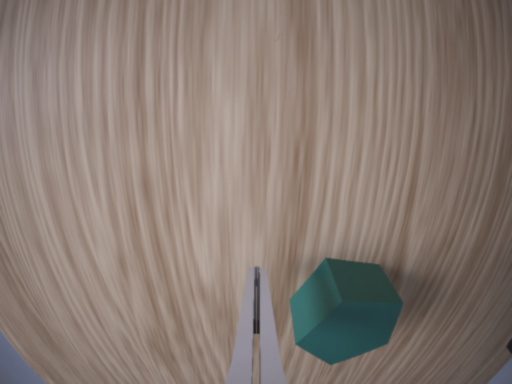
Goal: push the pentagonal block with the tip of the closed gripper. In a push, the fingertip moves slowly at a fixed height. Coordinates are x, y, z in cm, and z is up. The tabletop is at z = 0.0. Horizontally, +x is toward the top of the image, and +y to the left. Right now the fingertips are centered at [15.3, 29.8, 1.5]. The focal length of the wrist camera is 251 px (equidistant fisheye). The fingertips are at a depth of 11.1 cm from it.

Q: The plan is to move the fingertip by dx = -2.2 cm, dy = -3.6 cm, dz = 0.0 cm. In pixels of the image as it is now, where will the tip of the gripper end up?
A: [326, 303]

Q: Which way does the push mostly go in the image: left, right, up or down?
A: right

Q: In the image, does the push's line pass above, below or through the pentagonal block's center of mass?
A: Through it

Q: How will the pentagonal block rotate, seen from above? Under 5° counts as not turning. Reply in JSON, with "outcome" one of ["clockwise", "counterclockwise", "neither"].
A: {"outcome": "neither"}
